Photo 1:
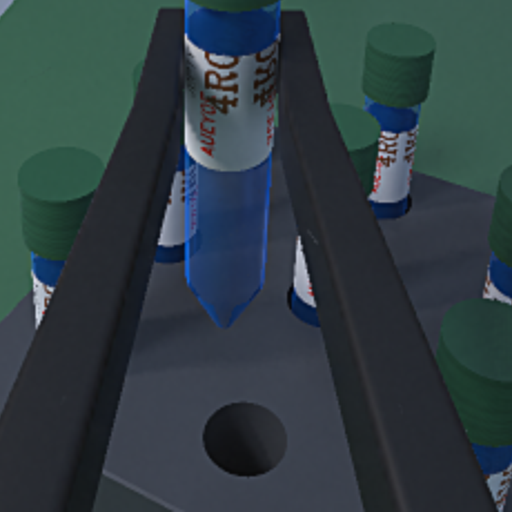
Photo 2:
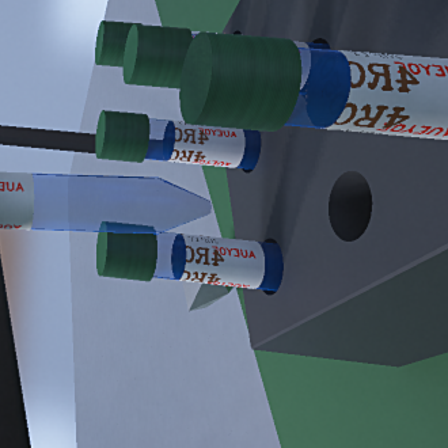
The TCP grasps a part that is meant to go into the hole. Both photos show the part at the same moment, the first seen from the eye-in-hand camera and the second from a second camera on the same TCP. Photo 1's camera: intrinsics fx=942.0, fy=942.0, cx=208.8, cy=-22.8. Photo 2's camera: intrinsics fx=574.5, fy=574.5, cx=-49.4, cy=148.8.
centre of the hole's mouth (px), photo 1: [245, 438]
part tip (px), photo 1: [224, 320]
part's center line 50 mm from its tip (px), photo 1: [229, 113]
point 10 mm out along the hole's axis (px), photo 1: [247, 403]
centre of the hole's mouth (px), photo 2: [349, 206]
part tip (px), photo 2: [208, 207]
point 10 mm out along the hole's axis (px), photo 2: [305, 201]
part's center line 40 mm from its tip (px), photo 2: [47, 201]
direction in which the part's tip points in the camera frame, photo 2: [1.00, 0.03, 0.00]
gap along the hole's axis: 31.0 mm
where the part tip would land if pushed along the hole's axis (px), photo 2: [338, 220]
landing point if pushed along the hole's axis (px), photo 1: [219, 433]
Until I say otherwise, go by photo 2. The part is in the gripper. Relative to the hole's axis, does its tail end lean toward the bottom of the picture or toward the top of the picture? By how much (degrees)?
down, 4°
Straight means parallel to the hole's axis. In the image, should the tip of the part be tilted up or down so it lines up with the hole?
down
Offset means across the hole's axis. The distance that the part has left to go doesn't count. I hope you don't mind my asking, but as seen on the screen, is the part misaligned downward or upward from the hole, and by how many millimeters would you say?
Downward, 3.7 mm
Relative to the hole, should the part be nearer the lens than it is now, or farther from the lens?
Nearer
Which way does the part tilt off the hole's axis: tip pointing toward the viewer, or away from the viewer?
away
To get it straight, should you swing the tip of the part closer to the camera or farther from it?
closer
